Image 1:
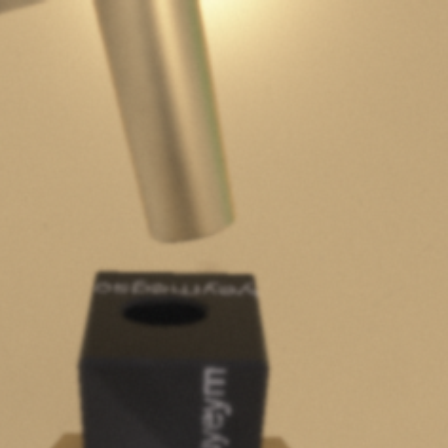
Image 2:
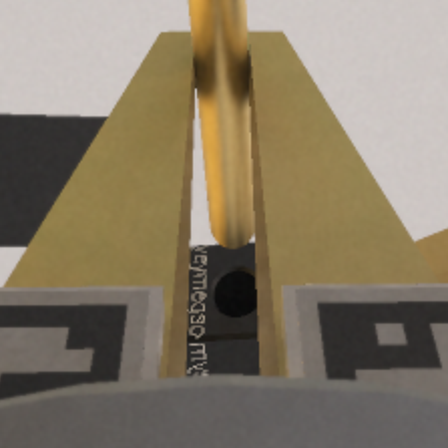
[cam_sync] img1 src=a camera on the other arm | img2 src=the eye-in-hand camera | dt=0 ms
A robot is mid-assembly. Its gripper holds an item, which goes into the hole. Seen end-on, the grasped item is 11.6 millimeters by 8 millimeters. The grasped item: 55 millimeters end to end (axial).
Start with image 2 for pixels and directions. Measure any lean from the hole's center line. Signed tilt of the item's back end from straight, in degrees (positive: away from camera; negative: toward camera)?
-13°

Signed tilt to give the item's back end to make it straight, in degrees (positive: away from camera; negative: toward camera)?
+13°

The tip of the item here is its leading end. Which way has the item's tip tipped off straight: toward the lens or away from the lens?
Away from the lens, by 13°.

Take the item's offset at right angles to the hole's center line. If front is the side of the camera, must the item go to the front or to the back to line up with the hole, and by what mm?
To the front, 3.6 mm.

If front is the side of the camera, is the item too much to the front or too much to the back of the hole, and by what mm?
Too much to the back, 3.6 mm.
